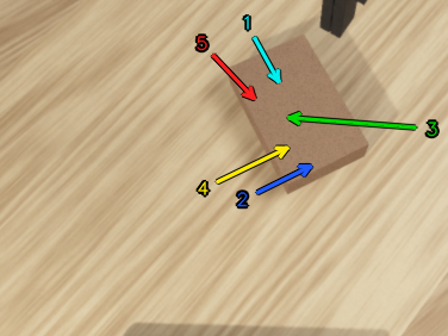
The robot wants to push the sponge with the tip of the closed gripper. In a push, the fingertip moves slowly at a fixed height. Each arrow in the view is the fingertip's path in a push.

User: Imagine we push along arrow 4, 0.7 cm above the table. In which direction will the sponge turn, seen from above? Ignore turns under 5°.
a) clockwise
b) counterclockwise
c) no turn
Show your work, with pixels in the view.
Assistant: The push goes from (217, 181) to (287, 148).
In the view, it goes mostly right.
The center of mass is at (295, 112).
The push's line passes below the center of mass.
Pushing right, below the center of mass, turns it counterclockwise.
Answer: b
